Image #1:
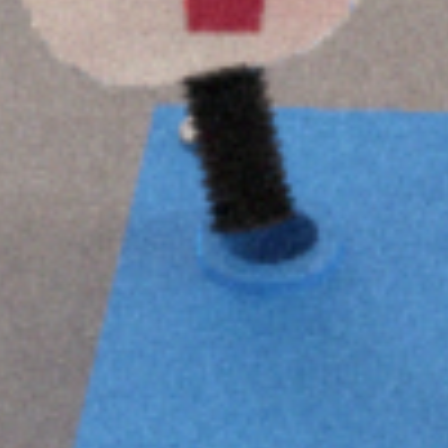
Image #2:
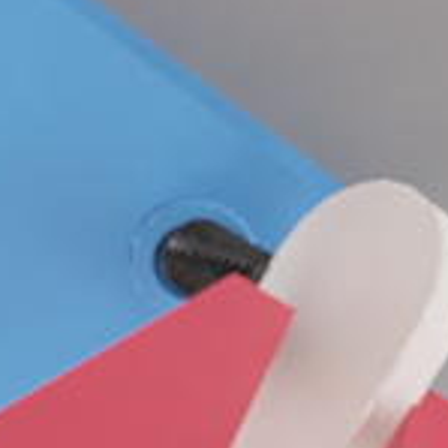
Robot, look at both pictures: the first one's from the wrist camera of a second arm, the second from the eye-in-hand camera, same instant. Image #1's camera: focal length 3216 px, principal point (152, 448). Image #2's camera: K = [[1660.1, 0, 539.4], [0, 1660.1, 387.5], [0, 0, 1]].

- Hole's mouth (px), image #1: (269, 234)
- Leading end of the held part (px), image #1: (254, 224)
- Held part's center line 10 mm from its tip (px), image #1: (230, 112)
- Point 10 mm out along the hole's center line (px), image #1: (265, 140)
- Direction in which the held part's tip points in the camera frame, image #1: [0.22, 0.95, 0.21]
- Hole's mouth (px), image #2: (195, 262)
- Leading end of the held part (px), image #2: (193, 253)
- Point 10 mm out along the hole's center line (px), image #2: (201, 293)
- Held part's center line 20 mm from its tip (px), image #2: (307, 323)
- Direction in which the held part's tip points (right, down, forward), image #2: [-0.67, -0.38, 0.64]
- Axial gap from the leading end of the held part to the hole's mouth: 1.9 mm
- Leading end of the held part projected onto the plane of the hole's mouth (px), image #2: (192, 247)
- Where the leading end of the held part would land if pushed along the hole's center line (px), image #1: (255, 242)
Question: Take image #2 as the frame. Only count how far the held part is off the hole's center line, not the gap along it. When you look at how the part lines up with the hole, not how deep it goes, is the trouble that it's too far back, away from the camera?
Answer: No
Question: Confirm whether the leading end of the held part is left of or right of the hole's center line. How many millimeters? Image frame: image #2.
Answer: 0.0 mm
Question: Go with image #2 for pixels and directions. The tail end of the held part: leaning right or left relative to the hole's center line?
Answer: Right
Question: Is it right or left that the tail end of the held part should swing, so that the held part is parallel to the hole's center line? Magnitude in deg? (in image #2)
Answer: 27° left
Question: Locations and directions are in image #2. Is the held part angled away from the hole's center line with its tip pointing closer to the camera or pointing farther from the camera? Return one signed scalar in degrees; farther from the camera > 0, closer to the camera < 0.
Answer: -10
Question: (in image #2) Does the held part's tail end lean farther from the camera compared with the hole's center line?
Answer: Yes
